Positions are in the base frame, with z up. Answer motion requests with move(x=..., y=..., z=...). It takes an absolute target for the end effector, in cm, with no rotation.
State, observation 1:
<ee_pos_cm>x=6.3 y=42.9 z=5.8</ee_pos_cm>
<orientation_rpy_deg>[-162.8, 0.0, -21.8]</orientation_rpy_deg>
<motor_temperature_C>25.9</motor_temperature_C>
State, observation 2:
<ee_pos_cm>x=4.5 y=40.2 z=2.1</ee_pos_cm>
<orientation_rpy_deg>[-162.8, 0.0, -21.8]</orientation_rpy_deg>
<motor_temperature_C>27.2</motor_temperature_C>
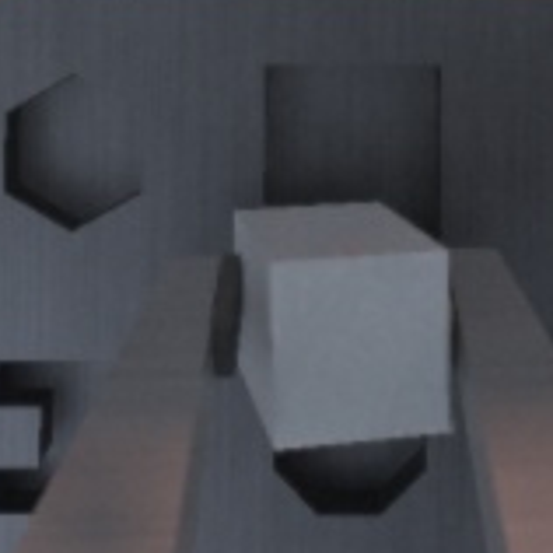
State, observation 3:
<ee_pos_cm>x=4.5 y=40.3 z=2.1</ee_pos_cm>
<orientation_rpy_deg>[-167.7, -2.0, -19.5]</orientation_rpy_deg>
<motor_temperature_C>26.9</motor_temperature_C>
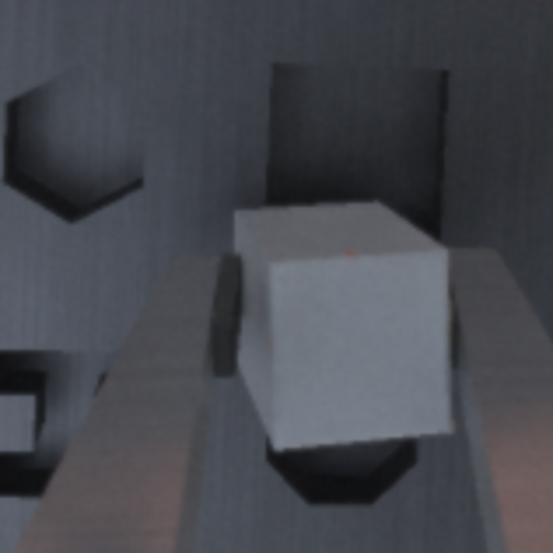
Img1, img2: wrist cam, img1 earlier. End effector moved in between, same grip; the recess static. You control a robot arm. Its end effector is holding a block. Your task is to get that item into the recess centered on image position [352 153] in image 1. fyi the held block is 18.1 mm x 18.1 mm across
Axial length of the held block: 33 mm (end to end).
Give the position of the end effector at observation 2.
x=4.5 y=40.2 z=2.1
